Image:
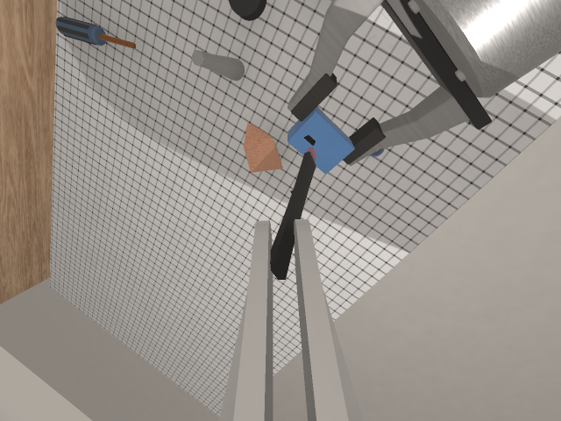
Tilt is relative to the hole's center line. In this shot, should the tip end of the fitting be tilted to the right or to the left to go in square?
It should be tilted to the left.
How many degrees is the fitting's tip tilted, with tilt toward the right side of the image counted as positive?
14°
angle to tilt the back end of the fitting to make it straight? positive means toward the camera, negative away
+4°
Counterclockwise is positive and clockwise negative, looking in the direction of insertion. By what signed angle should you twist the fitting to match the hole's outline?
+23°
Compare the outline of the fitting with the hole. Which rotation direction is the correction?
Counterclockwise
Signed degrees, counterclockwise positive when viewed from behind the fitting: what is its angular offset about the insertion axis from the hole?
-23
